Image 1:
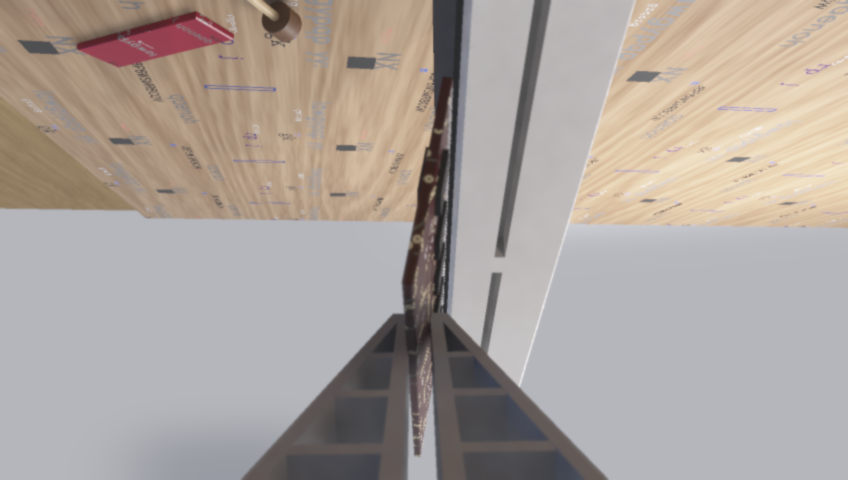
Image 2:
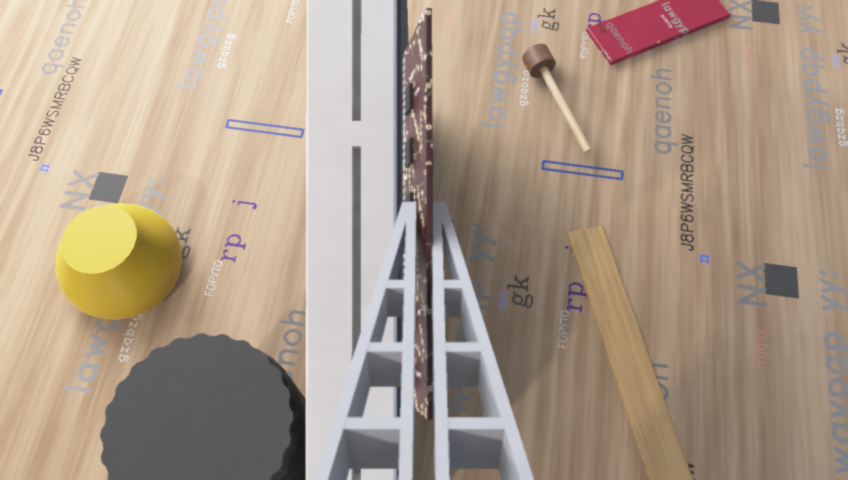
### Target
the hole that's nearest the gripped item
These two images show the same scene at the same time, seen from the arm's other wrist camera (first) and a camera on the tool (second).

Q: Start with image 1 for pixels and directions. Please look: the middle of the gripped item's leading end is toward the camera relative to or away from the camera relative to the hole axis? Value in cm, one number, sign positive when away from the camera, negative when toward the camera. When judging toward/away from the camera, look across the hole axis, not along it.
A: +2.32
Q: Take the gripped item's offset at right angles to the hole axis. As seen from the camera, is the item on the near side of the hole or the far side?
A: far
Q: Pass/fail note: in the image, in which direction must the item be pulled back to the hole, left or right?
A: Right
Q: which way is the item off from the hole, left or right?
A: left
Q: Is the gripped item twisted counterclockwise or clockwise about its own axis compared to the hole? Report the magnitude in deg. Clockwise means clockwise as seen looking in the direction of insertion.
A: 0 degrees
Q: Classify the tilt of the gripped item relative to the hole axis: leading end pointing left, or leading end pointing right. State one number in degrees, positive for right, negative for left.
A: +10
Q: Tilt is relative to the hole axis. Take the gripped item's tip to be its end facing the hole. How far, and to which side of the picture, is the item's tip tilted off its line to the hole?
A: 10° to the right
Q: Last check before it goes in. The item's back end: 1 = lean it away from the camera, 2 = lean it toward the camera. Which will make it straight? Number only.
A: 2
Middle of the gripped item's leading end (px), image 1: (442,233)
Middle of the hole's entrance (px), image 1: (521,124)
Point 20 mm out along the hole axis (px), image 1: (532,213)
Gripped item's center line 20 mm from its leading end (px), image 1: (427,321)
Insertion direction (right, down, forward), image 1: [-0.02, -0.84, 0.54]
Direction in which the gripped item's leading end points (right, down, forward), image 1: [0.16, -0.86, 0.49]
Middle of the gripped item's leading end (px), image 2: (406,223)
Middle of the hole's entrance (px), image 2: (356,312)
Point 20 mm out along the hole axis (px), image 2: (349,318)
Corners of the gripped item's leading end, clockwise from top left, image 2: (402,64), (408,64), (409,387), (403,387)
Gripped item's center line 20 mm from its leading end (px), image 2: (418,216)
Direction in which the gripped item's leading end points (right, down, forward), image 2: [-0.18, 0.07, 0.98]
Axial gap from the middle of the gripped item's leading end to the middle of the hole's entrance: 0.75 cm
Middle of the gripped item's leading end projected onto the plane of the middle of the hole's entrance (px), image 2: (406,224)
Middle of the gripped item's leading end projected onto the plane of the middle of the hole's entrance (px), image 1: (441,203)
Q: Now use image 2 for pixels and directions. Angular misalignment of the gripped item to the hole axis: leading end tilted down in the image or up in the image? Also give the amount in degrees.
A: 3 degrees down
